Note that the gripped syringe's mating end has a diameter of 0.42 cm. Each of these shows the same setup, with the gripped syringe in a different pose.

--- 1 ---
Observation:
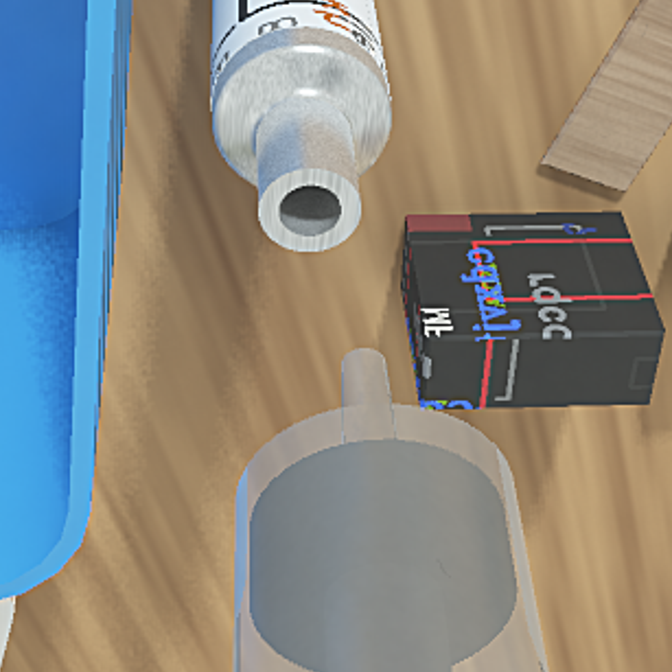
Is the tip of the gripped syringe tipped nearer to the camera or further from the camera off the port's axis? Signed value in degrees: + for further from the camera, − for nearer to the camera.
-1
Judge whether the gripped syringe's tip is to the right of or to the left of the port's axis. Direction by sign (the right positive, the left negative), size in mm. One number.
3.1
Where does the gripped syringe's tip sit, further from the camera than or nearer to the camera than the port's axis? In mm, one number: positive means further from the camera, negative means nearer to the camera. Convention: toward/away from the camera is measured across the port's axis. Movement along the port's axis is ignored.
-2.8
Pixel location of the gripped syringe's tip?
(363, 364)
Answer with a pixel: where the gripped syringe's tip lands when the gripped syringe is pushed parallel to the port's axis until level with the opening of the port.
(342, 181)
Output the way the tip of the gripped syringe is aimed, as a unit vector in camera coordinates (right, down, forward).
[-0.04, -0.63, 0.77]
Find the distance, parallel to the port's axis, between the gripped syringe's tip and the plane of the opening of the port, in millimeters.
24.2 mm

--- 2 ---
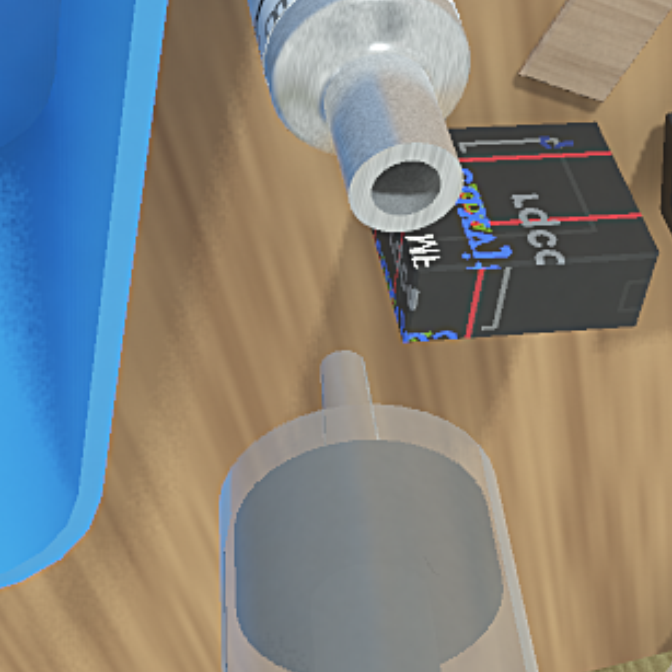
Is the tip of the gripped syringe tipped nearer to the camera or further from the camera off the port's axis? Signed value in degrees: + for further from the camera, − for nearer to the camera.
6
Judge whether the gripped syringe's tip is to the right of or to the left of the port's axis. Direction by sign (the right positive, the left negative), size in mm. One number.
-8.3
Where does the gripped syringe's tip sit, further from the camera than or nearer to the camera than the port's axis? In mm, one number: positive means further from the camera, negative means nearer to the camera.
4.8
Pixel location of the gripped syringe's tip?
(342, 366)
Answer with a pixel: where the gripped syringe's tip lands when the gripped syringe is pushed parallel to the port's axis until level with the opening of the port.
(317, 258)
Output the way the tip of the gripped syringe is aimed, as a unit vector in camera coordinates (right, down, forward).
[-0.07, -0.63, 0.78]
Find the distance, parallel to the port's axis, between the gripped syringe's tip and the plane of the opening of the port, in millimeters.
12.0 mm

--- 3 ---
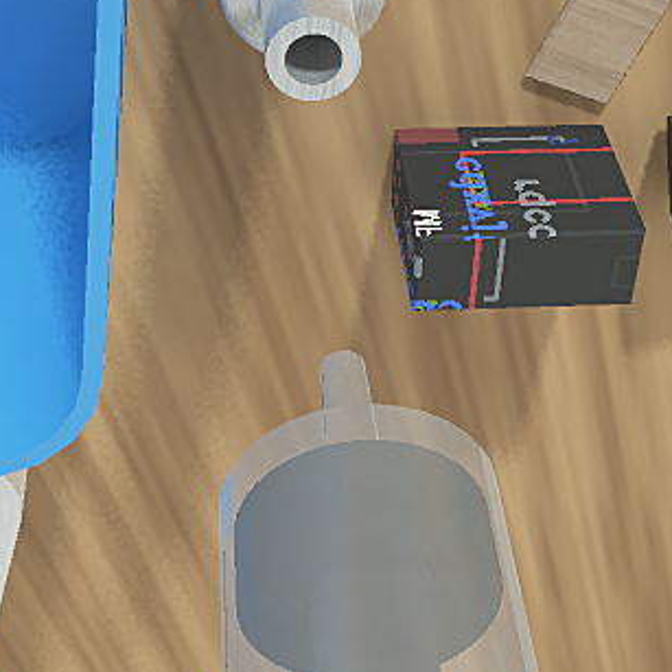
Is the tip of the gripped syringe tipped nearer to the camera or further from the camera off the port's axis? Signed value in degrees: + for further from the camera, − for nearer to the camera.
-1
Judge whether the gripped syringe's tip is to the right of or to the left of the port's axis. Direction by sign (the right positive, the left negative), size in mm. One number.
-0.9
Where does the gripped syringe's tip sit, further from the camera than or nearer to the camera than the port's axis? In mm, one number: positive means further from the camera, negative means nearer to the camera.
3.0
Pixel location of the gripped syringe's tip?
(342, 366)
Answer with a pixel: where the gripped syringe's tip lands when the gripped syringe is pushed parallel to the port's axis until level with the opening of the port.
(308, 87)
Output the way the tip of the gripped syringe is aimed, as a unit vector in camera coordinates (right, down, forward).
[-0.07, -0.63, 0.78]
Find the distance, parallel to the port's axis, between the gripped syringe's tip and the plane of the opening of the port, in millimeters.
40.7 mm

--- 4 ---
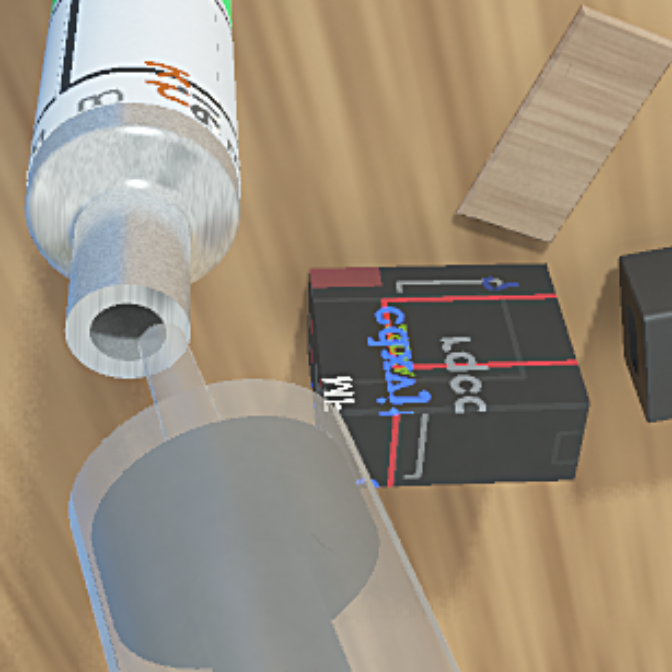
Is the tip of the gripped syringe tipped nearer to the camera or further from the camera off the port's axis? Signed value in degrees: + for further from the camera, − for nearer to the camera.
-3
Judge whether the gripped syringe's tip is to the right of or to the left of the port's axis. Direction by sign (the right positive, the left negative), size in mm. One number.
2.4
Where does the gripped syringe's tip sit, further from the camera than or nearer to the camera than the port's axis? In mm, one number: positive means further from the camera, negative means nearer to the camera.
-2.0
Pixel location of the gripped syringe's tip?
(160, 340)
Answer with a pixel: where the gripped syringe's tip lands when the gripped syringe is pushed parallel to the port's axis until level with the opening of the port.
(161, 313)
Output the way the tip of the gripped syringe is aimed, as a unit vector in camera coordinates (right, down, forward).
[-0.33, -0.64, 0.69]
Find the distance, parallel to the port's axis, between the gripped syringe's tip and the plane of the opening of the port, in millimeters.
3.0 mm

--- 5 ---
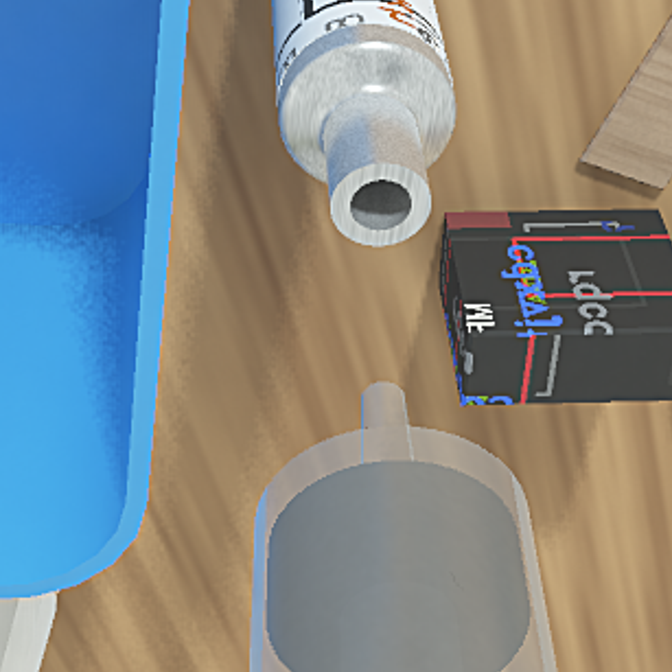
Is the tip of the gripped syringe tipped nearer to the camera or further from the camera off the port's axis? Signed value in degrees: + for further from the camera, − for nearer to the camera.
3
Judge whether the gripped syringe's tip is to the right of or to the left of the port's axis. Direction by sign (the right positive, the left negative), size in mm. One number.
-2.0
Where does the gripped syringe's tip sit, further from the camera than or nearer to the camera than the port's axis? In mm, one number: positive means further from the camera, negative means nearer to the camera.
-0.5
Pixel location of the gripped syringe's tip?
(382, 398)
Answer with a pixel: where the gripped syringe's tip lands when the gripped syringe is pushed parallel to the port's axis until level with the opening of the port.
(358, 204)
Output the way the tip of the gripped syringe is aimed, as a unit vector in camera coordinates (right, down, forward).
[-0.02, -0.58, 0.81]
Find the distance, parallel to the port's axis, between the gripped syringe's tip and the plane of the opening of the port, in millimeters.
25.7 mm

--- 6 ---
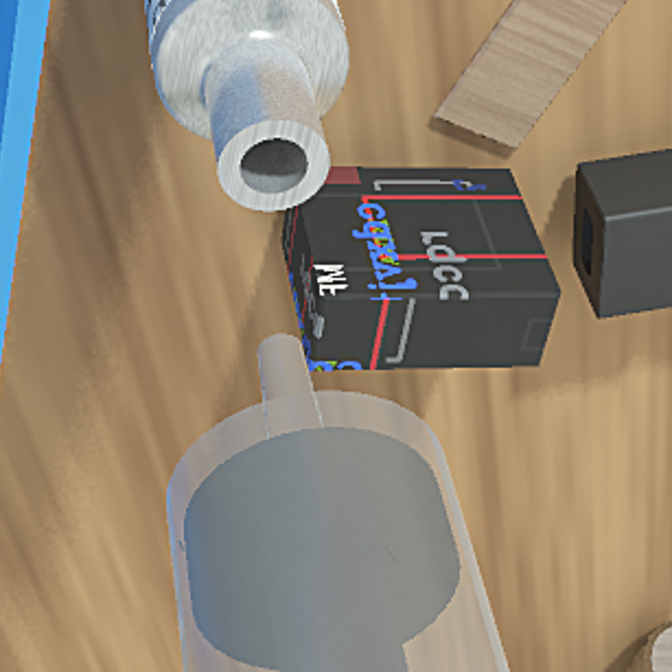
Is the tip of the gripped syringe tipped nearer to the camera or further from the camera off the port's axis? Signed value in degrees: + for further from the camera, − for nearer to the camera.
0
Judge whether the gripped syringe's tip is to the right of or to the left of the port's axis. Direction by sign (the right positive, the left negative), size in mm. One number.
-2.4
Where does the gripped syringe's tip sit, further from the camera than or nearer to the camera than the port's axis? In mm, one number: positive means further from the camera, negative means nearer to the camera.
3.5
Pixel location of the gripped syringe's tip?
(279, 350)
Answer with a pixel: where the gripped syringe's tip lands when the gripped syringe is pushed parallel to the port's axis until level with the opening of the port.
(252, 204)
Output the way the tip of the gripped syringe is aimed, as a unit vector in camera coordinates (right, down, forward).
[-0.16, -0.64, 0.75]
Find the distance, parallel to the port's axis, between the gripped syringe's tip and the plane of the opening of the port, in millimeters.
17.6 mm

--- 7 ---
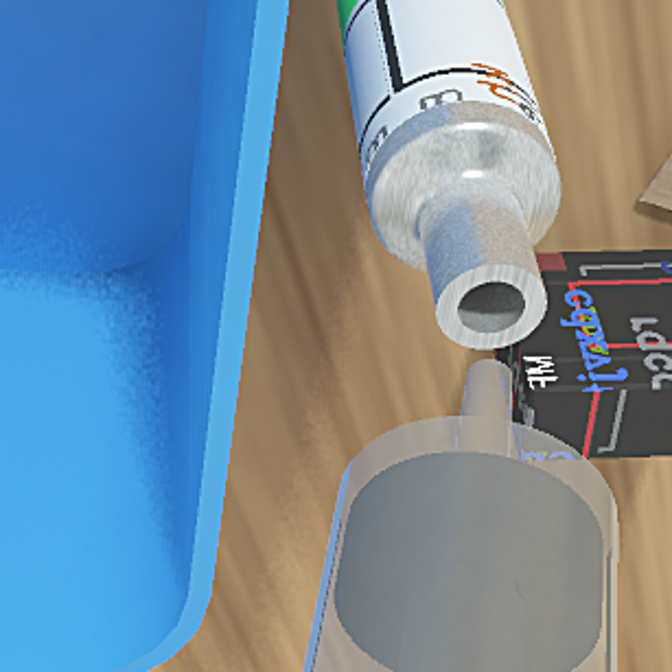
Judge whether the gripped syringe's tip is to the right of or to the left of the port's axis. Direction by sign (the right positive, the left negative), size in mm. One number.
-1.3
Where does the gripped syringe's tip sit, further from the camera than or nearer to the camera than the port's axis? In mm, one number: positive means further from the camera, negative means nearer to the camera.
-3.5
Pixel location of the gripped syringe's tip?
(490, 375)
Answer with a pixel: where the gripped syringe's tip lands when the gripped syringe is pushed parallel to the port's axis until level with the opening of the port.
(468, 279)
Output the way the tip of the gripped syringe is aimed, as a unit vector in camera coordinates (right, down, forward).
[0.15, -0.63, 0.76]
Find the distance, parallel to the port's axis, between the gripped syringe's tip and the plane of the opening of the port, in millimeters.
11.4 mm

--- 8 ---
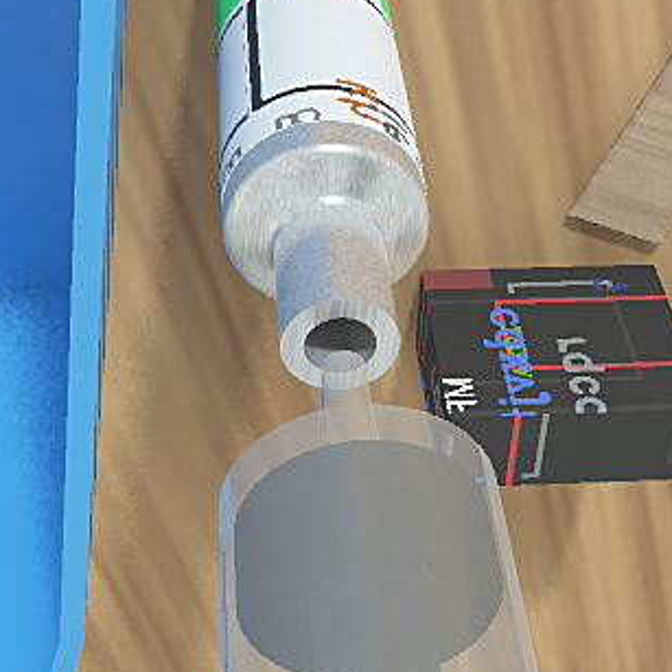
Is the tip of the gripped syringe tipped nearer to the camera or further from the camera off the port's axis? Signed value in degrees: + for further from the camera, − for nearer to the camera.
0
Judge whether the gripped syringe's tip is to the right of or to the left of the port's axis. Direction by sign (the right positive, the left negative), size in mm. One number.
0.0
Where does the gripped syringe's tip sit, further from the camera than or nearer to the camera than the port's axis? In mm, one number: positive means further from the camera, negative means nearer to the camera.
0.0
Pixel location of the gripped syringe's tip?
(342, 366)
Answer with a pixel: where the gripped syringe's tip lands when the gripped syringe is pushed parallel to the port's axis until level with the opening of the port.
(340, 345)
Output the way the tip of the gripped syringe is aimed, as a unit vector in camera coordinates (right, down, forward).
[-0.07, -0.63, 0.78]
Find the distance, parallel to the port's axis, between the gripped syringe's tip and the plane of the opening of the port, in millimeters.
2.4 mm
